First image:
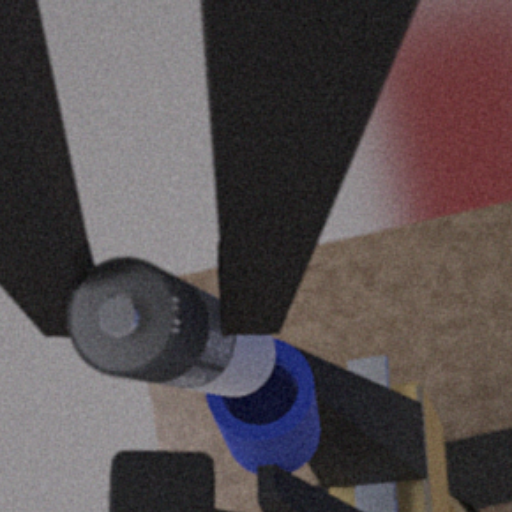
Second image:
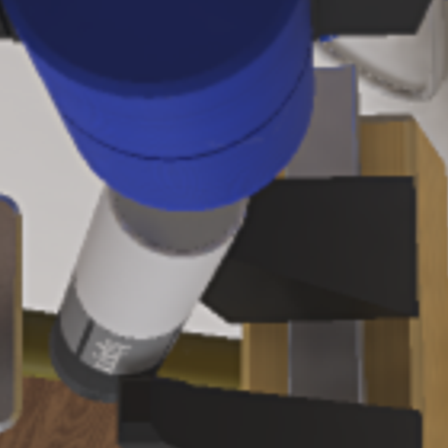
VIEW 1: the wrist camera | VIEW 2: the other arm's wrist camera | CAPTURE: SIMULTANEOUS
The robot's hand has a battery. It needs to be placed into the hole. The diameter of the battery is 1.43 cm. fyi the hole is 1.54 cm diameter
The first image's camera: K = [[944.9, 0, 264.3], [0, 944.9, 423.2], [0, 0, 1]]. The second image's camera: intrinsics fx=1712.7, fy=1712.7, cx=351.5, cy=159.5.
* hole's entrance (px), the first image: [259, 387]
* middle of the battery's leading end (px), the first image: [234, 354]
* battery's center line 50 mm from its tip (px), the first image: [121, 316]
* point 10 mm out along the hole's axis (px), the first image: [254, 370]
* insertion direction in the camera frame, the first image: [0.10, 0.29, 0.95]
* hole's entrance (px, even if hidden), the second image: [189, 90]
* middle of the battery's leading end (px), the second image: [178, 190]
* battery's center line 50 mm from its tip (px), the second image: [105, 348]
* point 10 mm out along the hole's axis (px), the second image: [198, 125]
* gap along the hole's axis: 26.6 mm
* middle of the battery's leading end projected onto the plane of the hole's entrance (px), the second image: [150, 107]
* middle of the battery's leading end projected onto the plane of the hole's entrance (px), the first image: [251, 403]
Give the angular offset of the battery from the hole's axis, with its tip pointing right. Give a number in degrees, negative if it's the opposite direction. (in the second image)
17
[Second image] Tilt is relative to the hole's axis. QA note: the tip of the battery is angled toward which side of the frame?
Right
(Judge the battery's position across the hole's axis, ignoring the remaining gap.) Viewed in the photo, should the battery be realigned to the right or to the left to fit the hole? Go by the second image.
Right
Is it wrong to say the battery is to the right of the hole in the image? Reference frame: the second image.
Yes
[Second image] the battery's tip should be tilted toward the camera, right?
yes
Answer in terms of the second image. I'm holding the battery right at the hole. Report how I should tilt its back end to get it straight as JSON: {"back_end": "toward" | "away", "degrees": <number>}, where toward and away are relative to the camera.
{"back_end": "away", "degrees": 4}
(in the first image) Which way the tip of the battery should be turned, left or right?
It should be turned to the left.
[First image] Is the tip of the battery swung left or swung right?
It's swung right.
